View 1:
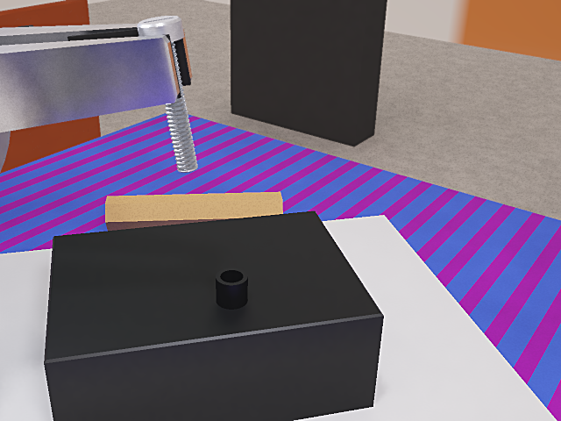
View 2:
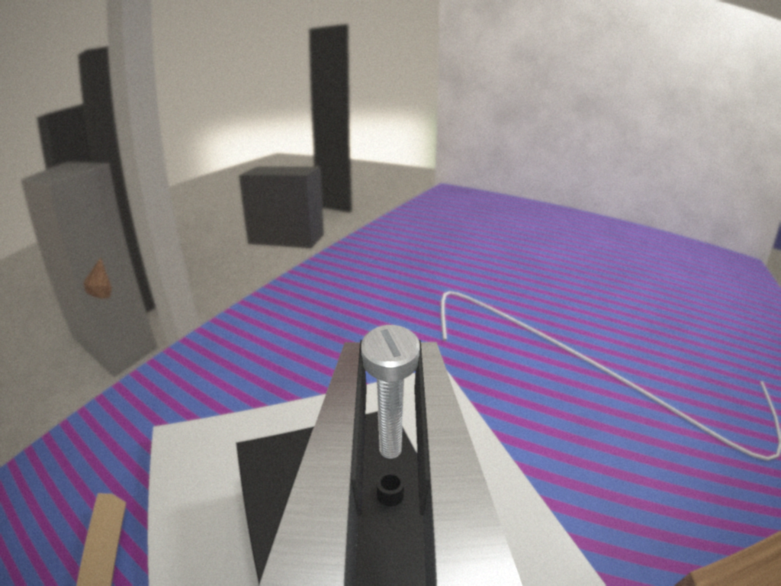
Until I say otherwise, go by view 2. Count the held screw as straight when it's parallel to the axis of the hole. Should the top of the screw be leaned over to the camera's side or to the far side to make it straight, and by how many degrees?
To the far side, 9 degrees.

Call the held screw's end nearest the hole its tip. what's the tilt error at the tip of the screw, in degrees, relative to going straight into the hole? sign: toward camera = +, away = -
-9°

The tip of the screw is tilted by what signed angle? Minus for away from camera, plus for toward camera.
-9°

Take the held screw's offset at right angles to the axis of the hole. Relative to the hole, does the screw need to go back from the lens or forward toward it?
Back from the lens, 12.4 mm.

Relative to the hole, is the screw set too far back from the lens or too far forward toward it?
Too far forward toward the lens, 12.4 mm.
